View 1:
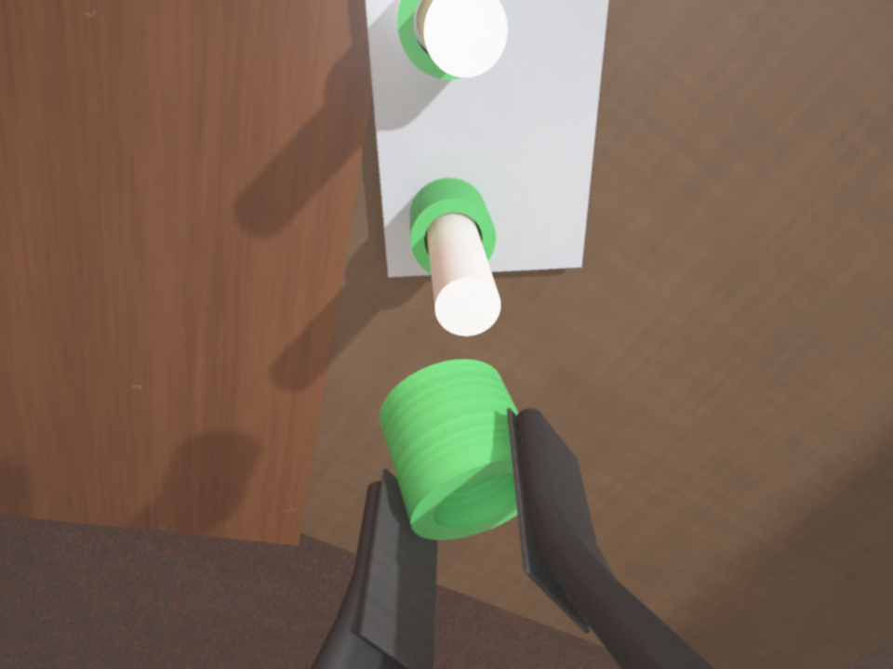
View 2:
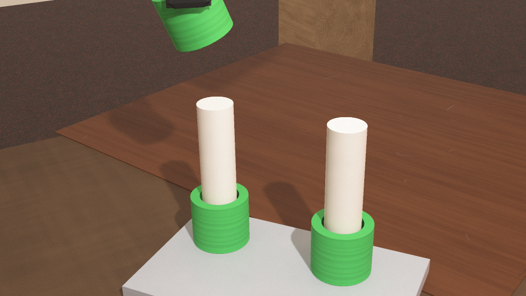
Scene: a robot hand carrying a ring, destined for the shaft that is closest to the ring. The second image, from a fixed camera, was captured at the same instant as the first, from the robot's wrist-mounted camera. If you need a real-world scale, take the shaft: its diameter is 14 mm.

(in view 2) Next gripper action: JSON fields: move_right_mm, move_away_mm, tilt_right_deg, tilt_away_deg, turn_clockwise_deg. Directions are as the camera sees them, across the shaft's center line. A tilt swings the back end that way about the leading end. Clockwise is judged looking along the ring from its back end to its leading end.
{"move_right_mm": 2.5, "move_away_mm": -9.8, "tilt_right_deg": 21, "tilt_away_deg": 4, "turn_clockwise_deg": 0}
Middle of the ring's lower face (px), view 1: (441, 402)
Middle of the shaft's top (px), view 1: (468, 307)
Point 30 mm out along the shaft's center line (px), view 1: (485, 389)
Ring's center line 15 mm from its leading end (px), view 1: (469, 471)
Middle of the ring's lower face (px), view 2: (204, 35)
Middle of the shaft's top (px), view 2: (214, 103)
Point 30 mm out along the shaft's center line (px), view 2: (210, 25)
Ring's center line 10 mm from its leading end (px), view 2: (193, 12)
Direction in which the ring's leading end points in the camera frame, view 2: [0.37, 0.78, 0.50]
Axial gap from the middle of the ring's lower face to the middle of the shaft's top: 23.5 mm
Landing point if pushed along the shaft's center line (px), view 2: (207, 94)
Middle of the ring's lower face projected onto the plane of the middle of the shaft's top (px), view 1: (435, 337)
